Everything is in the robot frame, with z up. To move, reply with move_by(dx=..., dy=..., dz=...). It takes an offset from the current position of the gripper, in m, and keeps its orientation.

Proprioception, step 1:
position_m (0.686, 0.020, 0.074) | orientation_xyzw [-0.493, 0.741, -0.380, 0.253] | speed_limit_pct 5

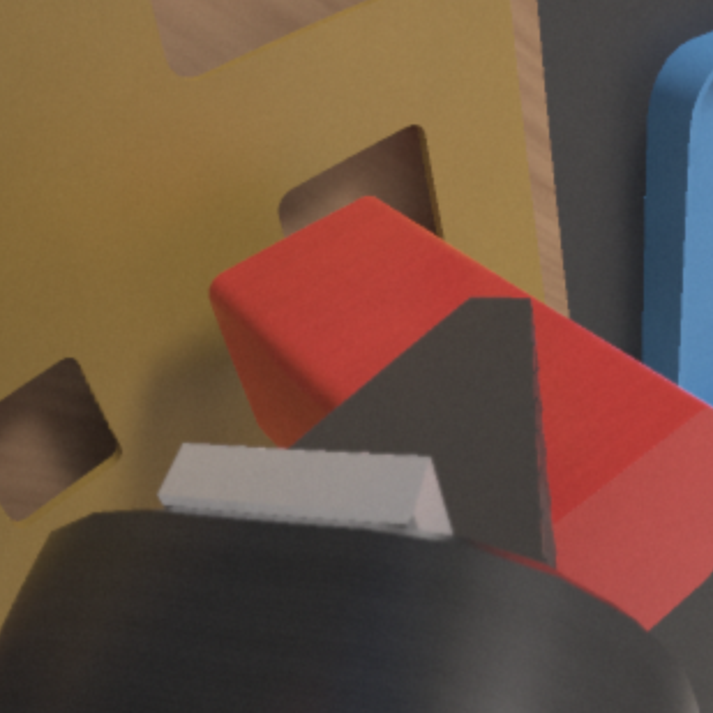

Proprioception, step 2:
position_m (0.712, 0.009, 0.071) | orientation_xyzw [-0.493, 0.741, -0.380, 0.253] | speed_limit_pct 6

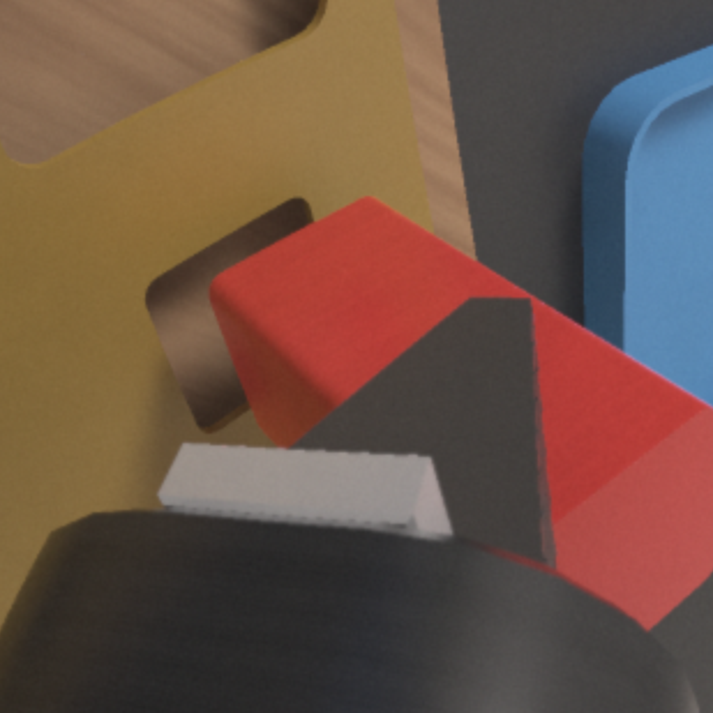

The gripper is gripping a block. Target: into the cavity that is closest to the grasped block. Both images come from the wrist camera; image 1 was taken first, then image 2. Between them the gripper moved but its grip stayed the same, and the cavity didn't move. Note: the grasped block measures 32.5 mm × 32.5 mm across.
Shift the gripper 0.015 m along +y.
move_by(dx=0.000, dy=0.015, dz=0.000)
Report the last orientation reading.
[-0.493, 0.741, -0.380, 0.253]
